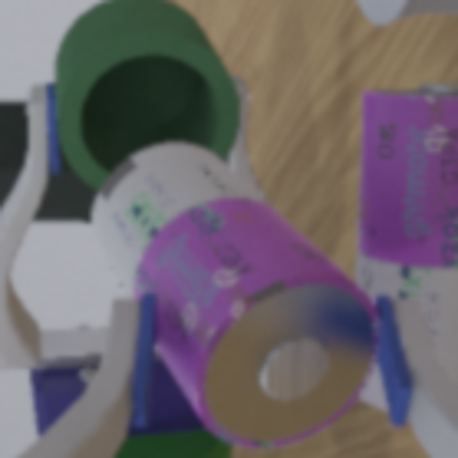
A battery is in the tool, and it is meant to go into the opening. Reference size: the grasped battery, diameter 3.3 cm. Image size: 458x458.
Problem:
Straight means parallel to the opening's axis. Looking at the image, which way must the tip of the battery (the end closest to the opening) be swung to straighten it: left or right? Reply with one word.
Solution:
right

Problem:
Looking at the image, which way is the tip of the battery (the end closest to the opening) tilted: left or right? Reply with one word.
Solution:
left

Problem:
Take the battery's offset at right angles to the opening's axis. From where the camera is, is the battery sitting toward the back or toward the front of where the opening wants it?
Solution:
back

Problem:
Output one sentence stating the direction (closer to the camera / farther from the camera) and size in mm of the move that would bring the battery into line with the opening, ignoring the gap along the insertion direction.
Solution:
Move it 8.0 mm closer to the camera.

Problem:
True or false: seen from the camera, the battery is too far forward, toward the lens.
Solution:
False

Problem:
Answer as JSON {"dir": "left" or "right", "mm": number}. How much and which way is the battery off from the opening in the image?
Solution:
{"dir": "left", "mm": 2.6}

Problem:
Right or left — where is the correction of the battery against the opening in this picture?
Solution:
Right

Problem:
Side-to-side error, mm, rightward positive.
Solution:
-2.6 mm
